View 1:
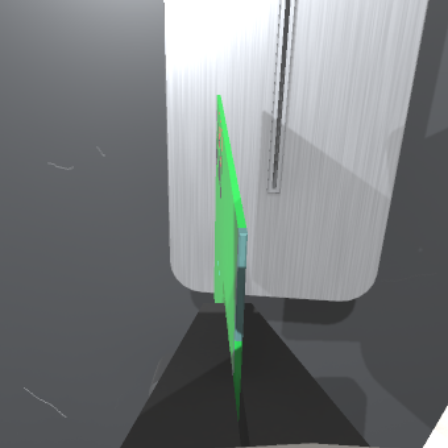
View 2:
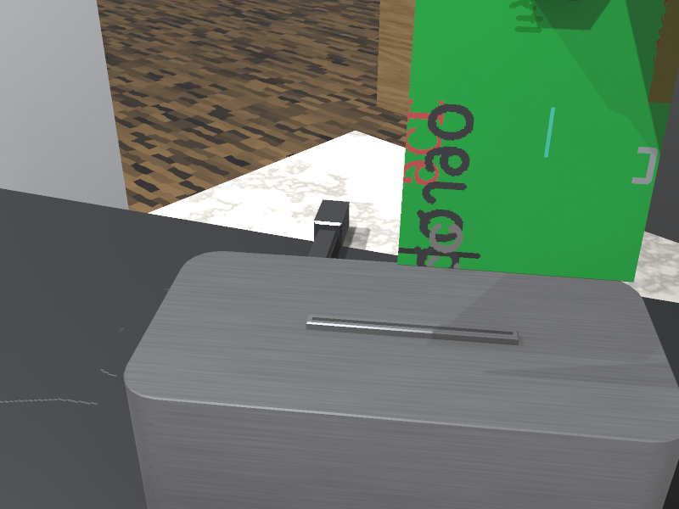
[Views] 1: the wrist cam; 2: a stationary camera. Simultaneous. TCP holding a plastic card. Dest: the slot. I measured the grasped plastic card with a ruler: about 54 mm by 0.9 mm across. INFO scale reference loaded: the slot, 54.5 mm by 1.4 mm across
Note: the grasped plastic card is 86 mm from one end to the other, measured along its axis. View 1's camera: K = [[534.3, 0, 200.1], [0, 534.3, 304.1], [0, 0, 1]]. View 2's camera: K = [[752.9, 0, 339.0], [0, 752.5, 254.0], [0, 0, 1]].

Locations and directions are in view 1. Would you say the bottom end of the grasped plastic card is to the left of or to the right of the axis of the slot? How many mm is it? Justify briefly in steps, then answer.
Tip at (217, 202), slot at (280, 97)
Gap along the axis ≈ 28.3 mm
Pushed straight in, it lands at (226, 172)
Its miss has a component of 50.7 px left
Scale that way ≈ 3.34 px/mm
Offset = 50.7 / 3.34 = 15.2 mm
Answer: 15.2 mm left

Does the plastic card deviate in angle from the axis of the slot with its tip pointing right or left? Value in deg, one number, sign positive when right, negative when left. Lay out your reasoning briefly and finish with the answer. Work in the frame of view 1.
Tip at (217, 202)
50 mm back along its center line: (224, 293)
If it were straight, that would be at (189, 289)
The difference has a component of 35.0 px right
At about 5.35 px/mm, that's 35.0 / 5.35 = 6.5 mm
Its back end leans asin(6.5 / 50) = 7° that way, so its tip points left
Answer: -7

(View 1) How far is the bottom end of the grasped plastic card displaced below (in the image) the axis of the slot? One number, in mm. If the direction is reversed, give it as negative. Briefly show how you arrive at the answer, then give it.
Tip at (217, 202), slot at (280, 97)
Gap along the axis ≈ 28.3 mm
Pushed straight in, it lands at (226, 172)
Its miss has a component of 77.1 px toward the bottom of the picture
Scale that way ≈ 3.42 px/mm
Offset = 77.1 / 3.42 = 22.5 mm
Answer: +22.5
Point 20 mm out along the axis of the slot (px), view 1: (280, 109)
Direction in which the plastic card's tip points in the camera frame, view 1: [0.00, -0.50, 0.86]
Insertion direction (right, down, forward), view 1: [0.13, -0.49, 0.86]
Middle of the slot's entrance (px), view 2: (411, 325)
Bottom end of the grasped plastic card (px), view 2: (513, 272)
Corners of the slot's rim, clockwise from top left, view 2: (316, 317), (509, 331), (509, 334), (315, 320)
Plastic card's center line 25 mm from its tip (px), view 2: (527, 169)
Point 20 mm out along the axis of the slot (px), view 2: (415, 263)
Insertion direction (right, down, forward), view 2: [-0.01, 0.86, 0.51]
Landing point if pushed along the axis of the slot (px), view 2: (499, 367)

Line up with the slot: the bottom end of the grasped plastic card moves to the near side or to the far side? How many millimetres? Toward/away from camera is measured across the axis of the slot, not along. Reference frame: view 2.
13.3 mm to the far side

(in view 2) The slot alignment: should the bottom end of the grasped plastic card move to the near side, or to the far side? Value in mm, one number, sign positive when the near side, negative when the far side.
-13.3
